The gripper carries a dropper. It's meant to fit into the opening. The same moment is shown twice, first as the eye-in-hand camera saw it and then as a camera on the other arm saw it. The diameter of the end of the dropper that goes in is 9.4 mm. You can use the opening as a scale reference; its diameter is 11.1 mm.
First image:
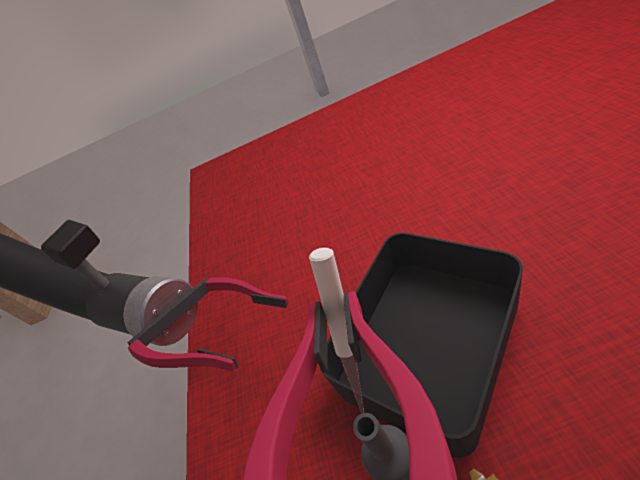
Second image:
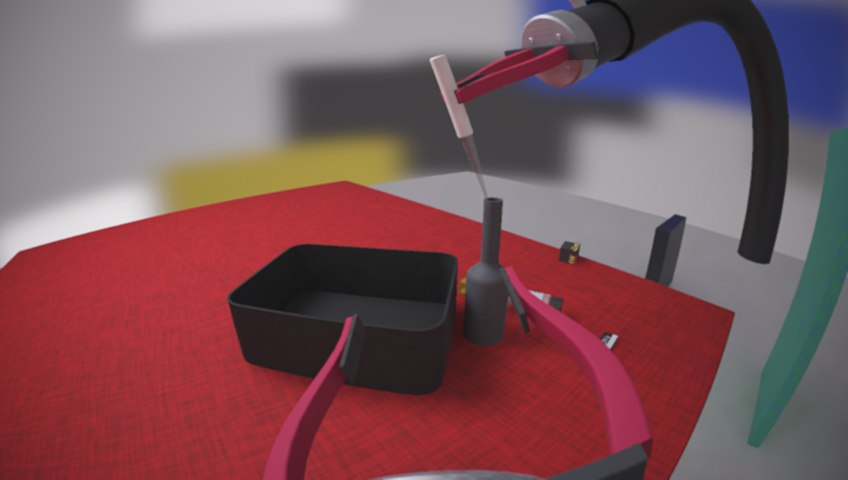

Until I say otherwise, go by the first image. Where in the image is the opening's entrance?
[365, 426]
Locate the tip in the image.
[362, 413]
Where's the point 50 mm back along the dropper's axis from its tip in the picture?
[347, 353]
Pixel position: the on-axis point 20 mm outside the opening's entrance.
[357, 416]
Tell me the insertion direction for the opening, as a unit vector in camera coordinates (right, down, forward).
[0.31, 0.65, 0.69]
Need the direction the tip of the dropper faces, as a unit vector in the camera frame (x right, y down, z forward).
[0.23, 0.88, 0.43]
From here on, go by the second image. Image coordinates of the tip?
[486, 197]
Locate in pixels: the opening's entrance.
[493, 199]
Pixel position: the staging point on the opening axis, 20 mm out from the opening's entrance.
[494, 175]
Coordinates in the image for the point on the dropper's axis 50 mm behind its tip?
[467, 138]
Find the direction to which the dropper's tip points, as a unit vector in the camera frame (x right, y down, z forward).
[0.35, 0.86, 0.37]
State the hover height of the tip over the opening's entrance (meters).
0.002 m
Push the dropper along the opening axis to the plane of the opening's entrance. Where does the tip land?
[486, 200]
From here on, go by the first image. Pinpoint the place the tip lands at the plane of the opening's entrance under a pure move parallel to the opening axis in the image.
[363, 414]
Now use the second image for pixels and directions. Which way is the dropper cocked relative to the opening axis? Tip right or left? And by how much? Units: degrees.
right, 19°
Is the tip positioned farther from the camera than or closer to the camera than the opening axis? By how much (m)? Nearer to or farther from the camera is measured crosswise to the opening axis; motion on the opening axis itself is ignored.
closer, 0.004 m
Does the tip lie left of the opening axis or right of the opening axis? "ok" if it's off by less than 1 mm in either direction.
left
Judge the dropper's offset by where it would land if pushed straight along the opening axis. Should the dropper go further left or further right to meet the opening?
right
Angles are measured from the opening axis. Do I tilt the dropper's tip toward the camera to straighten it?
Yes.
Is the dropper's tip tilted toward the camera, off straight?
No.
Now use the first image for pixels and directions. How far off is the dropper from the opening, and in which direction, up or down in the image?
7 mm up
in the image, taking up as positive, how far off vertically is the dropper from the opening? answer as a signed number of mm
+7 mm
